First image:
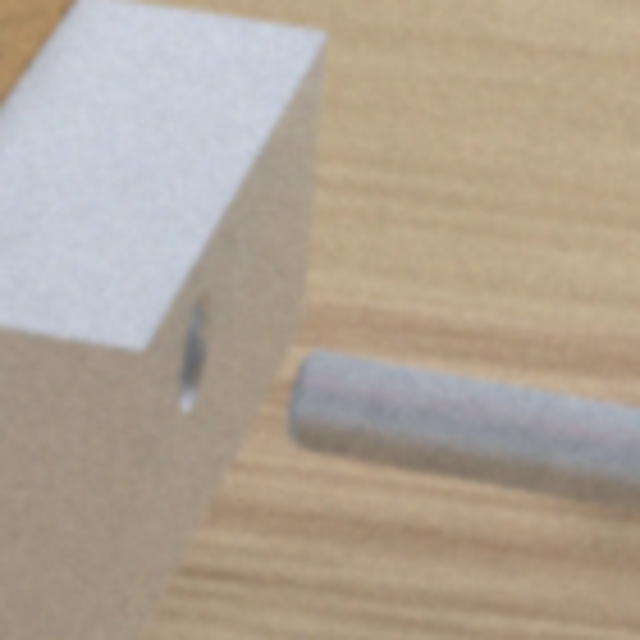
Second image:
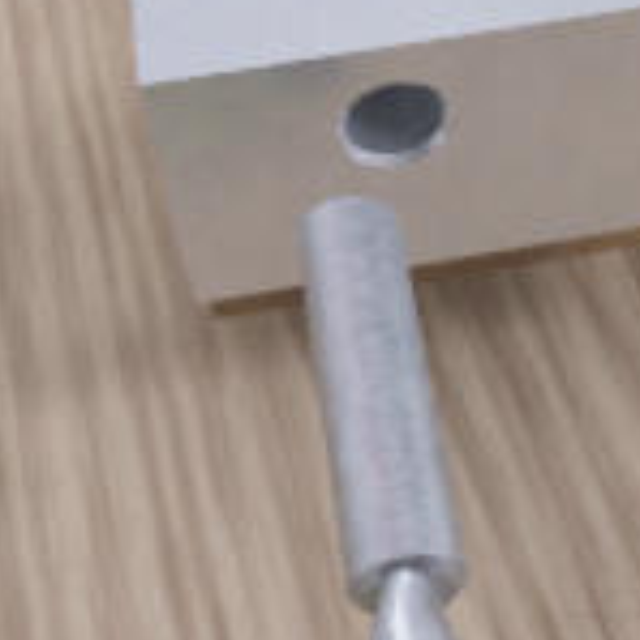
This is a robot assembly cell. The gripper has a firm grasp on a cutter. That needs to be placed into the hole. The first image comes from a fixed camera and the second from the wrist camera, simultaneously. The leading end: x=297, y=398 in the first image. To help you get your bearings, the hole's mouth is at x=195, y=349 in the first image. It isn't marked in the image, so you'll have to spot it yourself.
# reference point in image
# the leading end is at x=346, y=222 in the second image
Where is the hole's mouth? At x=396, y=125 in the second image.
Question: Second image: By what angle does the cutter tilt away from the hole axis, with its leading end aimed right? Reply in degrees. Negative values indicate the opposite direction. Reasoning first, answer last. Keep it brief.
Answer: Leading end at x=346, y=222
30 mm back along its center line: x=393, y=497
If it were straight, that would be at x=402, y=495
The difference has a component of 8.8 px left
At about 12.05 px/mm, that's 8.8 / 12.05 = 0.7 mm
Its tail end leans asin(0.7 / 30) = 1° that way, so its leading end points right
Final answer: 1
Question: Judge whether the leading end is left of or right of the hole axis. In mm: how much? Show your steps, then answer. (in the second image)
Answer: Leading end at x=346, y=222, hole at x=396, y=125
Gap along the axis ≈ 11.9 mm
Pushed straight in, it lands at x=329, y=134
Its miss has a component of 67.5 px left
Scale that way ≈ 9.7 px/mm
Offset = 67.5 / 9.7 = 7.0 mm
Final answer: left, 7.0 mm
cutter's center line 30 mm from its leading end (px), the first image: x=600, y=453
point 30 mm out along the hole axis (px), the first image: x=492, y=400
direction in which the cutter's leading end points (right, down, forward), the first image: [-0.95, -0.18, 0.25]
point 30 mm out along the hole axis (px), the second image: x=455, y=364
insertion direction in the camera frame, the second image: [-0.19, -0.72, 0.67]
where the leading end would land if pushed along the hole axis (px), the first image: x=179, y=377
